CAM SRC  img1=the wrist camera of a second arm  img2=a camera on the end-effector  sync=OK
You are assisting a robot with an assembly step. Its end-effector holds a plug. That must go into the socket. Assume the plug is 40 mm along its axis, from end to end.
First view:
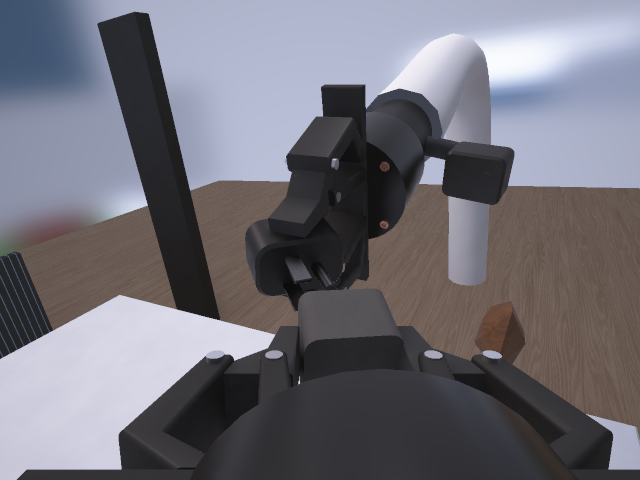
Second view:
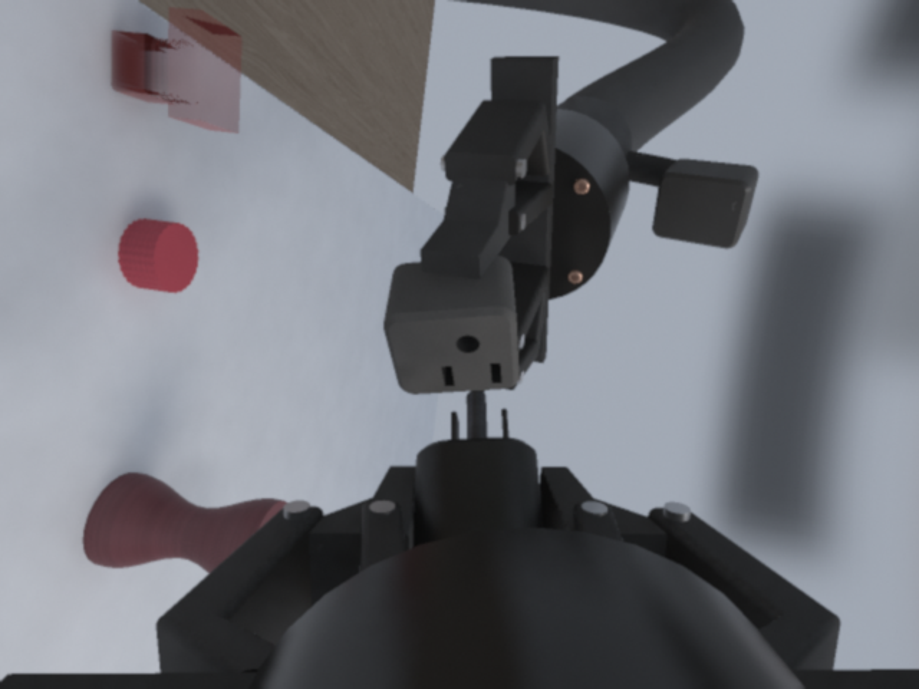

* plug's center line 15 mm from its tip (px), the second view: (479, 462)
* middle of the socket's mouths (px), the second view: (470, 361)
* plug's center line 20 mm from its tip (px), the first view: (299, 264)

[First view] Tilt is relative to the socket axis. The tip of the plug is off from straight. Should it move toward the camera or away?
toward
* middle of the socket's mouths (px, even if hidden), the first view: (334, 315)
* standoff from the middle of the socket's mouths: 10.9 mm
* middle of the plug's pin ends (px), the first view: (316, 293)
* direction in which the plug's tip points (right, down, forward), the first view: [0.35, 0.49, -0.80]

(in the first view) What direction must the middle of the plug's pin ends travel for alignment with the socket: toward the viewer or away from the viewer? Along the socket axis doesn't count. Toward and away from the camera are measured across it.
away

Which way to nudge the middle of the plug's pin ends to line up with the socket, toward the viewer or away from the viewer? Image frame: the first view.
away
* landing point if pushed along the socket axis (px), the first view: (320, 312)

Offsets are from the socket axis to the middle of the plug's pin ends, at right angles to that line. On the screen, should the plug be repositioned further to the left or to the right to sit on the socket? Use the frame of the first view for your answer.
It should be repositioned further to the right.

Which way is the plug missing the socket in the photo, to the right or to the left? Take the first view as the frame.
It's missing it to the left.
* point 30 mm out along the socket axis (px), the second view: (469, 457)
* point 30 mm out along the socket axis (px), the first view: (322, 266)

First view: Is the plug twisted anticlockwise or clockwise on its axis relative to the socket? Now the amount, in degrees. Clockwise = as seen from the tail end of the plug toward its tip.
0 deg
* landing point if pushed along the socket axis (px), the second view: (477, 374)
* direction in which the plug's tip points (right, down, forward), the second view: [-0.01, -0.82, 0.57]
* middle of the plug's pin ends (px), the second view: (478, 405)

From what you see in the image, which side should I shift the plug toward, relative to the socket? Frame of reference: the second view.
The left

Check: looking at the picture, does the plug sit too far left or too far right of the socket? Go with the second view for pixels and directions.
Too far right
